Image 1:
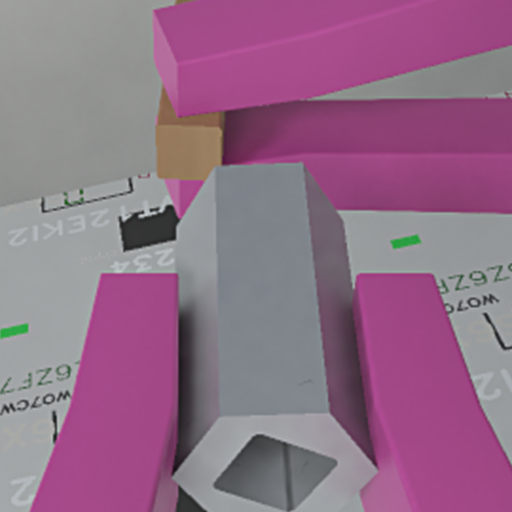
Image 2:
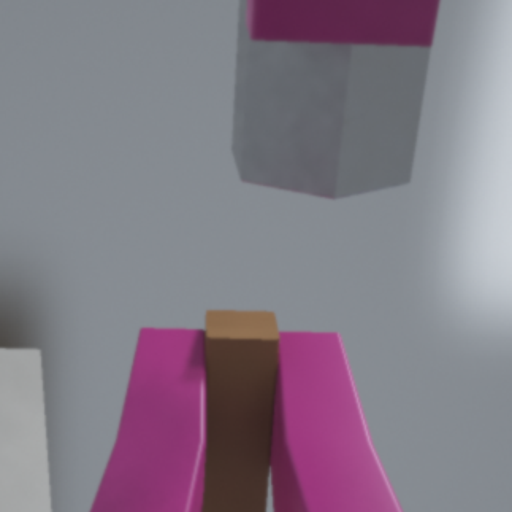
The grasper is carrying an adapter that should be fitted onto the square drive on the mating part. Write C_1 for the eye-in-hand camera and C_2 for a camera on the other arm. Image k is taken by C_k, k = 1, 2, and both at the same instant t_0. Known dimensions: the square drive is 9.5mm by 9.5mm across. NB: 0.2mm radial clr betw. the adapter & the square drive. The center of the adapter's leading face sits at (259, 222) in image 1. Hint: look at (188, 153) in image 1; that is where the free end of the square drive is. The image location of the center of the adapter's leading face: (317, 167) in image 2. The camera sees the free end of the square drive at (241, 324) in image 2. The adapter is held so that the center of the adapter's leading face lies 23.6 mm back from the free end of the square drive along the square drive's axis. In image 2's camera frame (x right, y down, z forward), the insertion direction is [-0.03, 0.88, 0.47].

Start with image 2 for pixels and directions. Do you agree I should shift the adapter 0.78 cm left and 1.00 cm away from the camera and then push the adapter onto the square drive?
Not yet. Swing the adapter's rear end 4 degrees away from the camera, pivoting on its leading end. Roll it 27 degrees counterclockwise, as seen from its rear end. Then make that move, and slide it straight on.
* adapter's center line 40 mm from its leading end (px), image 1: (274, 467)
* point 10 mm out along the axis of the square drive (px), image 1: (183, 195)
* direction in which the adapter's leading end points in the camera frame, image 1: [-0.01, -0.73, 0.68]
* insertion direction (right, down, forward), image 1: [0.06, -0.73, 0.68]
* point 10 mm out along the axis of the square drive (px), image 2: (245, 252)
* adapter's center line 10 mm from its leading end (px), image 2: (326, 75)
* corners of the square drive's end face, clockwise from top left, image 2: (205, 309), (274, 311), (280, 339), (206, 337)
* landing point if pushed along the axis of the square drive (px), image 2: (300, 359)
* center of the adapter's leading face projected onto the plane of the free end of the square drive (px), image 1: (264, 116)

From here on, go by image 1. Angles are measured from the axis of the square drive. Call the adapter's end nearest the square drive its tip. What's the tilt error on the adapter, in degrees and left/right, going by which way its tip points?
4° left
